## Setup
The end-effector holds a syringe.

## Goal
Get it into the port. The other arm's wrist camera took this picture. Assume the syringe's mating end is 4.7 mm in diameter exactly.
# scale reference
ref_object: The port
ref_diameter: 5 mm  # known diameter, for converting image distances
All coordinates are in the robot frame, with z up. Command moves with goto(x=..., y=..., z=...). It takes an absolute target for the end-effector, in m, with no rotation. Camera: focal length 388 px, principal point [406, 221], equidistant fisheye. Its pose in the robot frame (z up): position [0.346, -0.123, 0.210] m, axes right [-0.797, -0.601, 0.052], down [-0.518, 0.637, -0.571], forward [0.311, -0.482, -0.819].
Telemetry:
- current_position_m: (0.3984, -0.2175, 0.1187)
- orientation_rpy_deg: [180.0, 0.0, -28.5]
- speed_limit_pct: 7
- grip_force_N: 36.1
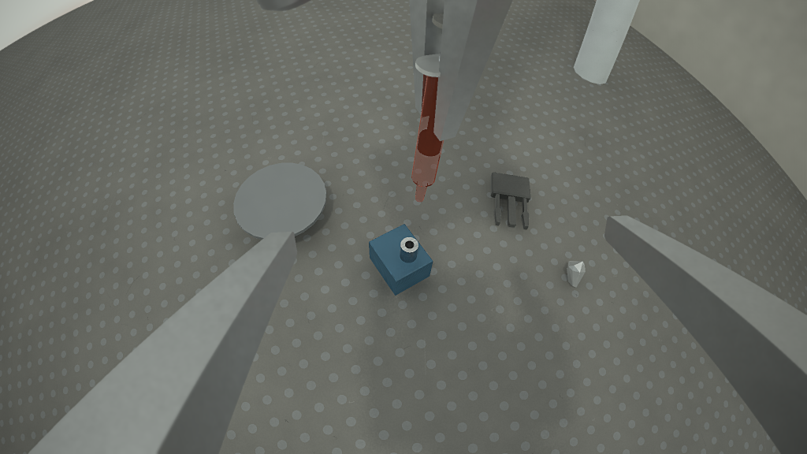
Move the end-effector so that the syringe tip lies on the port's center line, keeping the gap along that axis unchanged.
goto(x=0.4021, y=-0.2196, z=0.1187)
